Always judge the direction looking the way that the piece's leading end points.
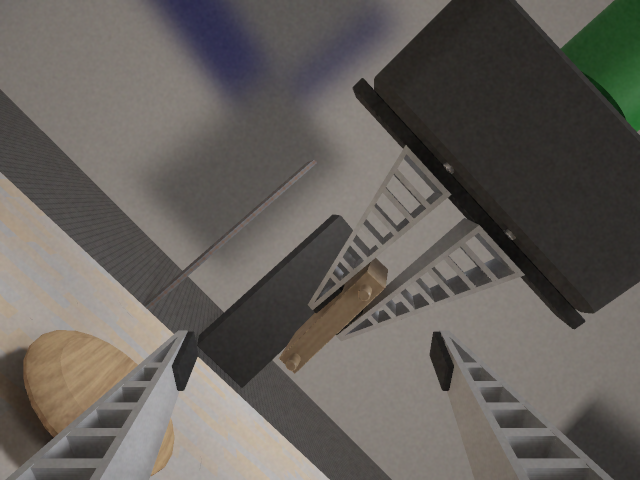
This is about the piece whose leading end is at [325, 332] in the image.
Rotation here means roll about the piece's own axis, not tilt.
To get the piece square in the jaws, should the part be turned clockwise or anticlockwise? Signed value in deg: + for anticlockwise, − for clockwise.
4.2
